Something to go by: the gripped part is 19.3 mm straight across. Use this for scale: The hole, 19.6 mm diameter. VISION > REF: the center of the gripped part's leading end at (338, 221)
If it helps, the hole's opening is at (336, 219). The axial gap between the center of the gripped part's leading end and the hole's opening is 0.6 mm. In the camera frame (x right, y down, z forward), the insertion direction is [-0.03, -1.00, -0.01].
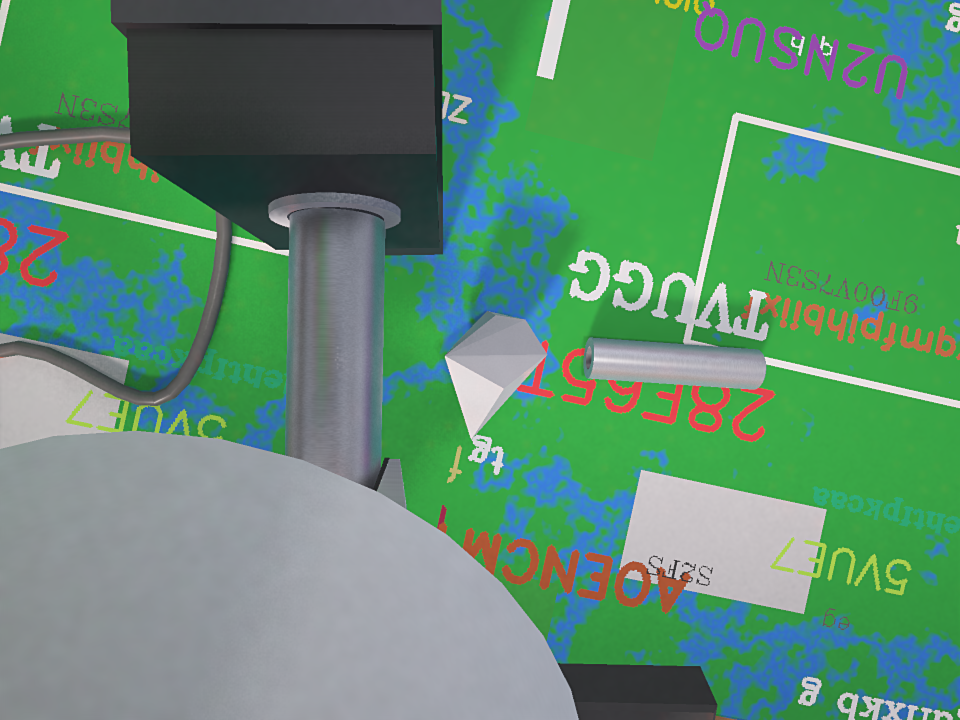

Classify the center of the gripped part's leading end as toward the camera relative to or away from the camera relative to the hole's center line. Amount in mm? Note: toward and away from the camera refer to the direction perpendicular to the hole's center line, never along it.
1 mm toward
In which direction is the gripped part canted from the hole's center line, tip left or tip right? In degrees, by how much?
2.6° right
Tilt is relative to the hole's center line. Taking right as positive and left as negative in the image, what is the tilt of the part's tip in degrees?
2.6°
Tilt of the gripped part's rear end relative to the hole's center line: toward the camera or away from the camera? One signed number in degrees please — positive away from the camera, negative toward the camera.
-0.6
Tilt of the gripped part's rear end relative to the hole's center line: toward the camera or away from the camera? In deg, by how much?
0.6° toward
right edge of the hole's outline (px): (383, 220)
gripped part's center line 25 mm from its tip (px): (336, 341)
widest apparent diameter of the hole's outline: 96 px
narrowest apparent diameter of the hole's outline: 23 px
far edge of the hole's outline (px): (336, 229)
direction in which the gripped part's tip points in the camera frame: [0.02, -1.00, 0.01]
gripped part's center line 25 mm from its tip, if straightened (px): (341, 342)
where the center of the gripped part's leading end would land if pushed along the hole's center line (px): (338, 218)
